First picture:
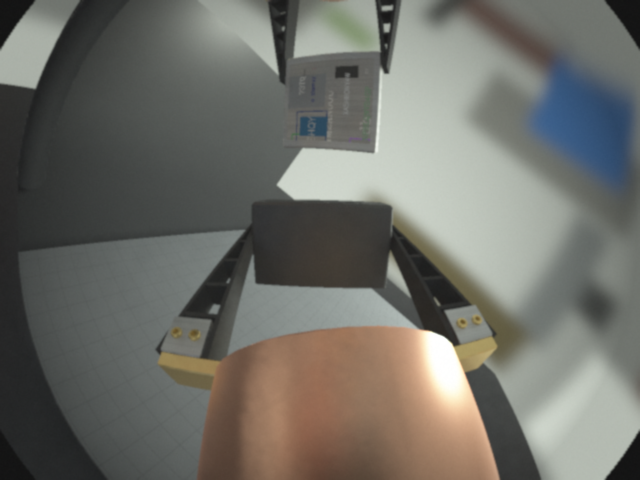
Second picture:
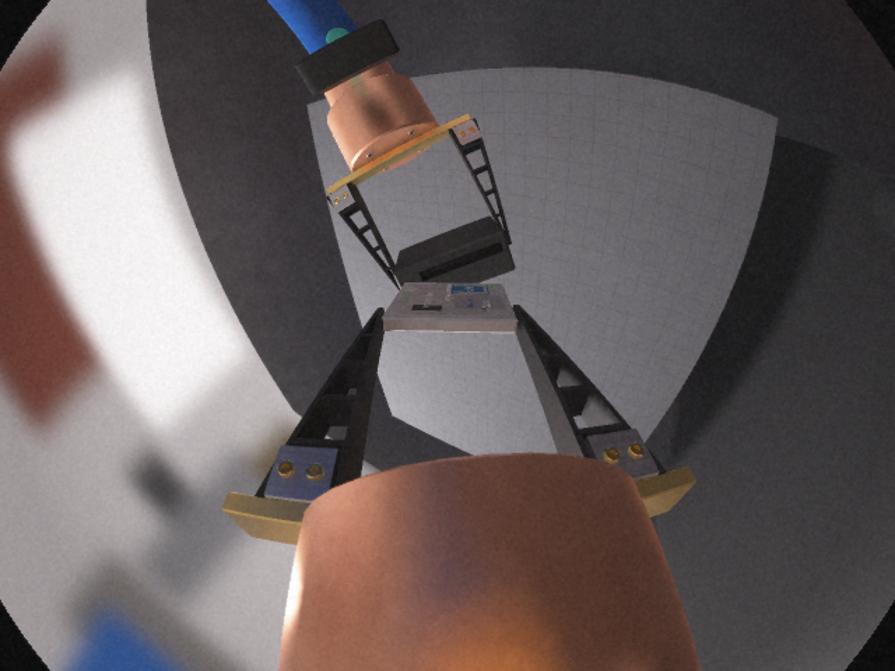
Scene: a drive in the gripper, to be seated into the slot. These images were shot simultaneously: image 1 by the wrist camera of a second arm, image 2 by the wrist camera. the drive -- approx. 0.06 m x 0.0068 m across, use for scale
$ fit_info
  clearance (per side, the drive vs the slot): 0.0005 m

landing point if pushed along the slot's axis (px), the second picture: (450,268)

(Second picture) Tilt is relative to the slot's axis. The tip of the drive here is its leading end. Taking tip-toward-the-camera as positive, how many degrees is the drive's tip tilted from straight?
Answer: -10 degrees

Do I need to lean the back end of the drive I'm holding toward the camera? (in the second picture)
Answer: No.
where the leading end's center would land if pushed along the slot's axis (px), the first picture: (326,201)
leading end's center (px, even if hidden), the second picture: (453,287)
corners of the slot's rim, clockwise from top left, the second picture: (418,272), (500,241), (503,251), (422,281)

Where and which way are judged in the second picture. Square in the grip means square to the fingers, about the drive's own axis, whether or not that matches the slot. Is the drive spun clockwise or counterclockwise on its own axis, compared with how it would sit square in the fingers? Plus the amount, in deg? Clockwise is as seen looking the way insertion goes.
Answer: 0 degrees

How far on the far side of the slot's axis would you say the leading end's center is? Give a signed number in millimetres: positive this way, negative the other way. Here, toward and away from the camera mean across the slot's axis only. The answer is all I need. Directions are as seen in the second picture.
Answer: +3.6
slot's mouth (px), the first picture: (311,201)
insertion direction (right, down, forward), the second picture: [-0.05, -0.55, 0.84]
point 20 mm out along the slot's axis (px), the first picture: (312,168)
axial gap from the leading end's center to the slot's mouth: 32.2 mm

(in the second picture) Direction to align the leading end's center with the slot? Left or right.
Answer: right
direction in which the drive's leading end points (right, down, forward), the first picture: [-0.04, 0.91, 0.41]
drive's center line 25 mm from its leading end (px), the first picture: (329,109)
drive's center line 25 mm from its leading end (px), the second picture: (451,300)

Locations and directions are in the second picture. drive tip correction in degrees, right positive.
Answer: -4

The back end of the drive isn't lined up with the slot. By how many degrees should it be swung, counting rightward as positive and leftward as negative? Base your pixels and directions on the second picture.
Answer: +4°
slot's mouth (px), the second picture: (460,261)

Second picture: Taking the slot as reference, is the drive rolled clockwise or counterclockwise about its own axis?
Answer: clockwise
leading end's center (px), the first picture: (327,149)
